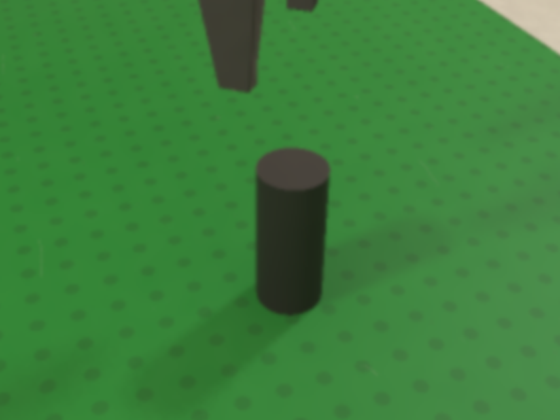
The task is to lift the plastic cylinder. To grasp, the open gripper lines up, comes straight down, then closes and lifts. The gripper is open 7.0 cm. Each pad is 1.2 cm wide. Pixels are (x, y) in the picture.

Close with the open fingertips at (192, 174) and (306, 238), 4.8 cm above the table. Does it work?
No.
